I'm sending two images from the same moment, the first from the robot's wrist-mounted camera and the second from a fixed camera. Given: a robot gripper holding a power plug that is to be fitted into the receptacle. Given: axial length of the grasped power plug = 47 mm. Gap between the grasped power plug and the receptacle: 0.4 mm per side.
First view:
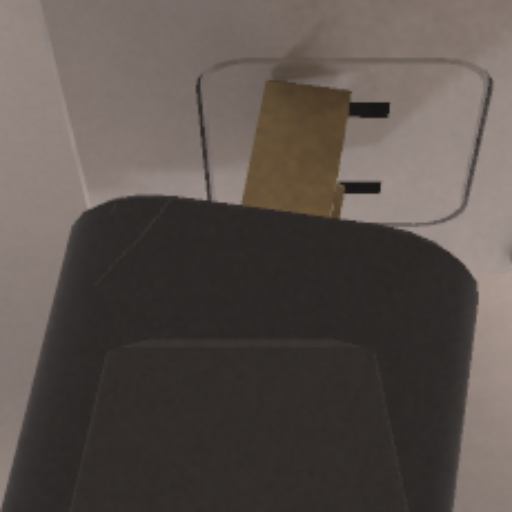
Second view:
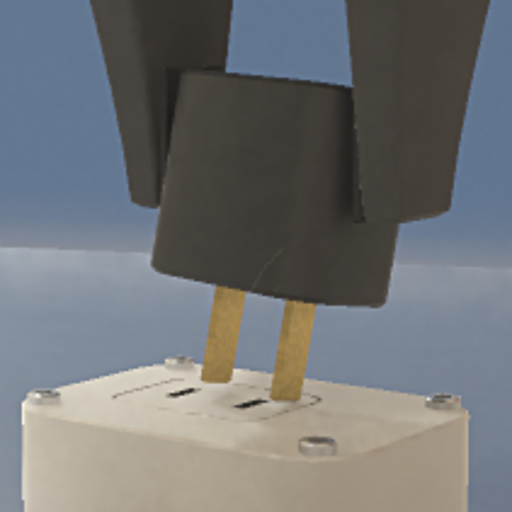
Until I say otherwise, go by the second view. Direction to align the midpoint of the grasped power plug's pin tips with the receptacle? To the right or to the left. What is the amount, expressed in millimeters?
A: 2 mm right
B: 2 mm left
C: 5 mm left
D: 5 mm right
C
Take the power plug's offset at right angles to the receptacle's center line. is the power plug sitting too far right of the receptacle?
yes
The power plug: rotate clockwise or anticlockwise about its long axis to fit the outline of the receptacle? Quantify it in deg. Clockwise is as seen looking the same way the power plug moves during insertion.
0 degrees
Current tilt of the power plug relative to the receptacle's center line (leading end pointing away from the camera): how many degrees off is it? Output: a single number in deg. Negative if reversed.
-4
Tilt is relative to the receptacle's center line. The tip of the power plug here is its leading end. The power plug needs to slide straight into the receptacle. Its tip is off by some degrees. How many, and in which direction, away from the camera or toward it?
4 degrees, toward the camera.
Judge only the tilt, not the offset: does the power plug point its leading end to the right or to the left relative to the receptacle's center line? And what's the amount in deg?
left, 9 degrees
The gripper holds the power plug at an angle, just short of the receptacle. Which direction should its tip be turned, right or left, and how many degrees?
Right, 9 degrees
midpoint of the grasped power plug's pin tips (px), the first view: [307, 136]
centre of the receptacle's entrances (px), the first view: [340, 150]
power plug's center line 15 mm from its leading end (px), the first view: [276, 306]
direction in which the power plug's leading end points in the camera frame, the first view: [0.15, -0.89, 0.43]
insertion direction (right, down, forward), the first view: [0.00, -0.93, 0.36]
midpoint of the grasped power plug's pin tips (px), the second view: [249, 391]
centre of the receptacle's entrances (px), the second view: [216, 398]
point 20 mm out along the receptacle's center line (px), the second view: [216, 269]
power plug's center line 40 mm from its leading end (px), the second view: [292, 131]
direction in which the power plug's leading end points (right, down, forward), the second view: [-0.15, 0.99, 0.07]
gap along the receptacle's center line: 1 mm
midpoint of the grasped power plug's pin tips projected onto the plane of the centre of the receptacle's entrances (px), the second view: [249, 399]
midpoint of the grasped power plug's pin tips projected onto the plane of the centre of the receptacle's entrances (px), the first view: [307, 123]
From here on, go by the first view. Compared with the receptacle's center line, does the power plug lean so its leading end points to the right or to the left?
right
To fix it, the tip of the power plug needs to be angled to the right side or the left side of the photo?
It needs to be angled to the left side.
